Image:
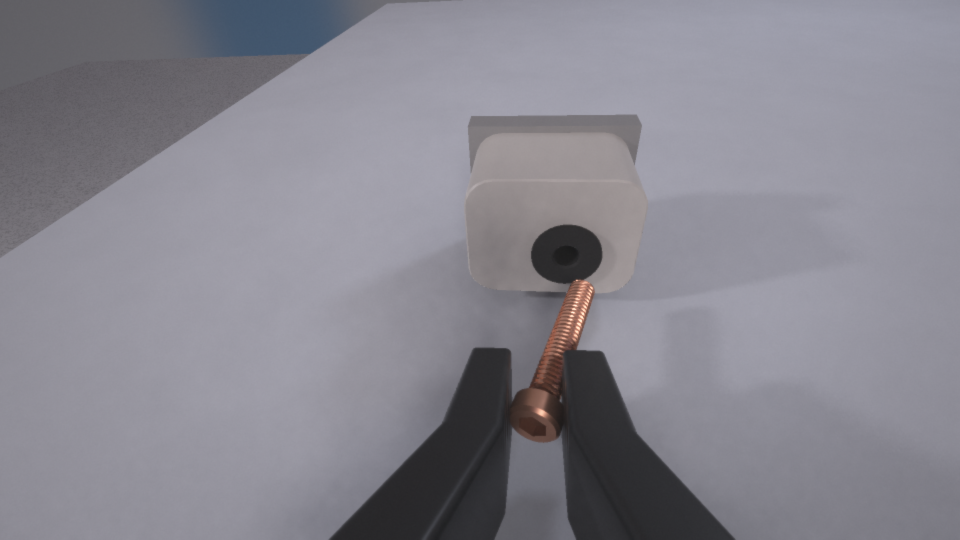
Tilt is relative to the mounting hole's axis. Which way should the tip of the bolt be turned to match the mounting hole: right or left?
Left

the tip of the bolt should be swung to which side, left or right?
left

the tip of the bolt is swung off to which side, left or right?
right

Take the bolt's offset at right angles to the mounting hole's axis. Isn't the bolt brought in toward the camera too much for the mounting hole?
No

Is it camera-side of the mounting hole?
No.

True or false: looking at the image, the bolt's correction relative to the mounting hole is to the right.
False

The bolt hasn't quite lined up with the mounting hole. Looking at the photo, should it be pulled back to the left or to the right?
It should be pulled back to the left.

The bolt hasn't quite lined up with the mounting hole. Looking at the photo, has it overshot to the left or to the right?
It has overshot to the right.

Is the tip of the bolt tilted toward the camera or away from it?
away

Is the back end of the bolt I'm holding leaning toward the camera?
Yes.

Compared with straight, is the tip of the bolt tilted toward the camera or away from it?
The tip is tilted 5° away from the camera.
